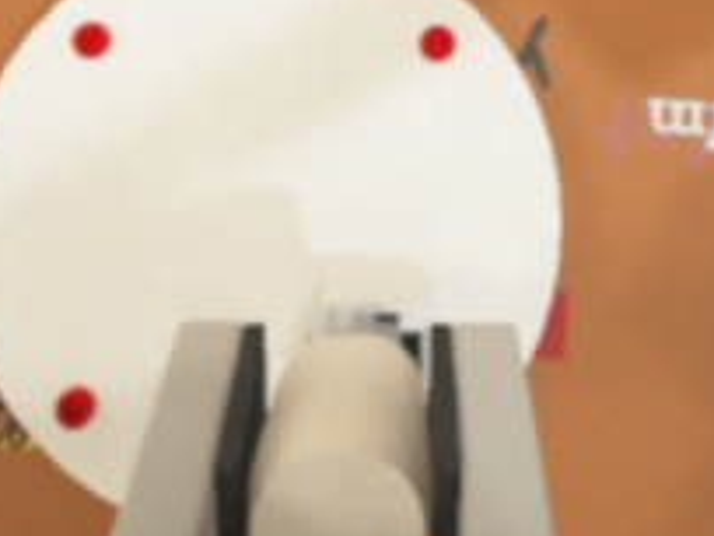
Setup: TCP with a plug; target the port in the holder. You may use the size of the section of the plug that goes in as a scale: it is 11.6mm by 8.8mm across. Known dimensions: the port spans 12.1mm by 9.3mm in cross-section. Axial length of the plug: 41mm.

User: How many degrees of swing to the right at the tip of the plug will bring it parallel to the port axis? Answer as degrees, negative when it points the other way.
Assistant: 0

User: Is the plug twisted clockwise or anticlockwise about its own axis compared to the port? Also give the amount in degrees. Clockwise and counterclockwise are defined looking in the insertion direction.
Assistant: 0 degrees

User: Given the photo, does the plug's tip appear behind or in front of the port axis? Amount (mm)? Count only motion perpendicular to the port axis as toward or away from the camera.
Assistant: In front, 2 mm

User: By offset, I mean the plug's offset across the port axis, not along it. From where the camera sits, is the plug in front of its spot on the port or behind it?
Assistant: in front

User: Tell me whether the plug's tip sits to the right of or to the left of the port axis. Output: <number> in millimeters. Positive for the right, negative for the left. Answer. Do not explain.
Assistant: -3

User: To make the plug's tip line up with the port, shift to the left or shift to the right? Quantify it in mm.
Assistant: Right, 3 mm

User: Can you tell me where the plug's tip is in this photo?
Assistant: (355, 349)

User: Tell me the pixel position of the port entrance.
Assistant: (375, 360)

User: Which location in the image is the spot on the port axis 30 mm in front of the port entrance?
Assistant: (369, 480)

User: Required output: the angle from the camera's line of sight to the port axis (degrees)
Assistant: 21 degrees

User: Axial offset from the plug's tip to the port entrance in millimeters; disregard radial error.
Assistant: 3 mm

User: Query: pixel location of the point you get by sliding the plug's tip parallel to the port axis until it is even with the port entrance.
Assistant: (356, 340)

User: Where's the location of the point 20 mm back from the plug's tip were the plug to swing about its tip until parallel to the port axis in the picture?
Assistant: (347, 420)
